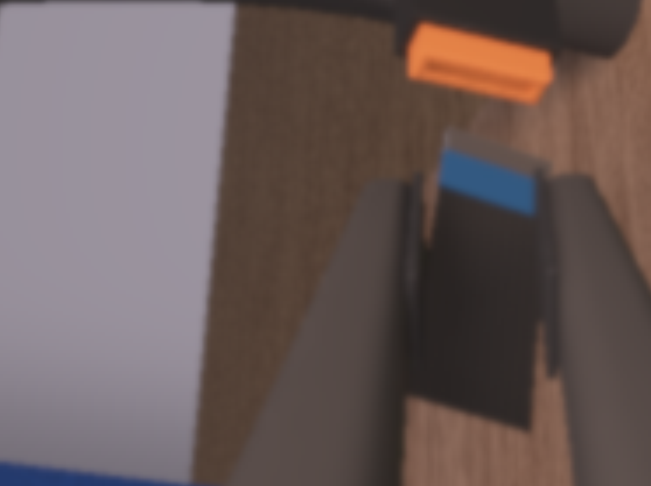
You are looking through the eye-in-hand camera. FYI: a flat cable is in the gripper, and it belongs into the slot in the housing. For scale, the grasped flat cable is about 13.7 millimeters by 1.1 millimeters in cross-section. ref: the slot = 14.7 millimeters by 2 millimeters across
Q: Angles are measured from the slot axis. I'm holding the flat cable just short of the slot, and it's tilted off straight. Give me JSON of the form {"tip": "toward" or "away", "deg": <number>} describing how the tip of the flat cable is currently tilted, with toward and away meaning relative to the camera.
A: {"tip": "away", "deg": 6.0}
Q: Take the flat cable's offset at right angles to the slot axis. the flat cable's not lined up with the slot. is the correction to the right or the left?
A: to the left
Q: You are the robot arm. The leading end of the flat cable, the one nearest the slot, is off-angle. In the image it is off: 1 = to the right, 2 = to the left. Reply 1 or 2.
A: 1
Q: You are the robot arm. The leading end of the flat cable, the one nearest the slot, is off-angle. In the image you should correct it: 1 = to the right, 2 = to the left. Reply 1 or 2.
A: 2
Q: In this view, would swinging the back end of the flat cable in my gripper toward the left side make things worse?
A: Yes
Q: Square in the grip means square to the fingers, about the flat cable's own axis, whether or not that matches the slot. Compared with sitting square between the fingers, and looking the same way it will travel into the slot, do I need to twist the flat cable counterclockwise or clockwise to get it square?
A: counterclockwise
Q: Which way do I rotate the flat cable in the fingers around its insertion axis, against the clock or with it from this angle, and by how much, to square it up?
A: Against the clock, 21.9°
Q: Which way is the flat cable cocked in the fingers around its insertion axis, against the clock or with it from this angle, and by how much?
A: With the clock, 21.9°
